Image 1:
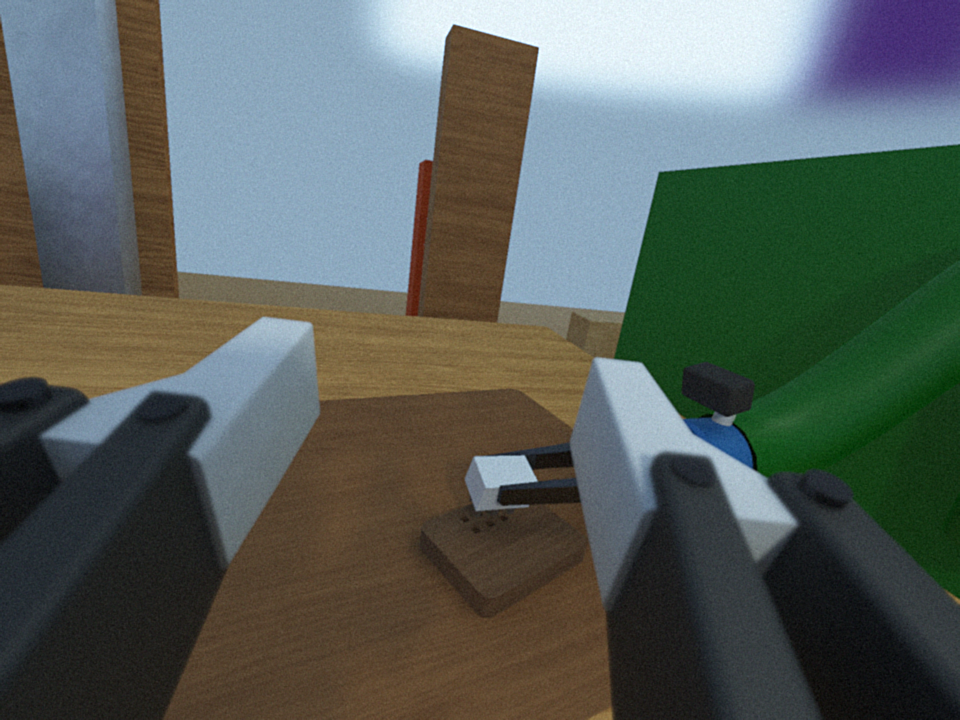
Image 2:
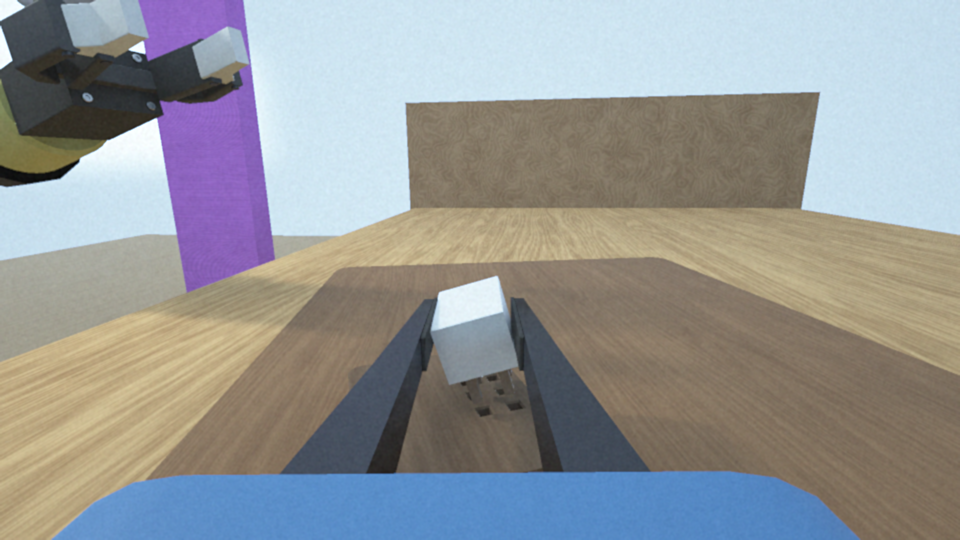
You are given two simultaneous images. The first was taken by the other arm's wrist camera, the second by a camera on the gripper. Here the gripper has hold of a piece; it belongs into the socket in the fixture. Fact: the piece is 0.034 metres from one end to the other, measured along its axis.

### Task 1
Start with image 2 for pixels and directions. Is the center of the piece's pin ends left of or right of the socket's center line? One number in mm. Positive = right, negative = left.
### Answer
1
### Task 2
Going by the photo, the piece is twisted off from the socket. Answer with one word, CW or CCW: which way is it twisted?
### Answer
CW
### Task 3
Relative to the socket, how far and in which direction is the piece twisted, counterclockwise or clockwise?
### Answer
It's twisted 18° clockwise.
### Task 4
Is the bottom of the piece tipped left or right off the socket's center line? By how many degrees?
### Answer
right, 16°
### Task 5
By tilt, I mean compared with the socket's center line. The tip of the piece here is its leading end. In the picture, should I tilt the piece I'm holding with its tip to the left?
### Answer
Yes
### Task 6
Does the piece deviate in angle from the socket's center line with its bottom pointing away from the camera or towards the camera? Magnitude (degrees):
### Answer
away, 4°
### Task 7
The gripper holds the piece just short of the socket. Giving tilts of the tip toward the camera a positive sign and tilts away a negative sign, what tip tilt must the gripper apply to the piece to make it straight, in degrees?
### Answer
+4°
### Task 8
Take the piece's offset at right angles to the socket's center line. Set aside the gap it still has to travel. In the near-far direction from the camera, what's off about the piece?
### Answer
It's too near the camera.
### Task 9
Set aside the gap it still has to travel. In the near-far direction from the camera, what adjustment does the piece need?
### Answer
Move it farther from the camera.
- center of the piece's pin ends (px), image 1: [490, 505]
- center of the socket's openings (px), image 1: [484, 517]
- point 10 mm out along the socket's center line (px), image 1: [486, 505]
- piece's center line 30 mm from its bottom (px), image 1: [504, 474]
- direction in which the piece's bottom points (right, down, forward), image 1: [-0.29, 0.81, 0.50]
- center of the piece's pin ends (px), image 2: [492, 378]
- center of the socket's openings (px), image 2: [489, 392]
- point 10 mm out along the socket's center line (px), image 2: [489, 369]
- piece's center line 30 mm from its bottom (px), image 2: [470, 309]
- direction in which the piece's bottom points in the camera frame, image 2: [0.28, 0.92, 0.28]
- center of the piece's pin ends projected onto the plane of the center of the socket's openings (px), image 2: [492, 397]
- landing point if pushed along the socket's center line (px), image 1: [488, 515]
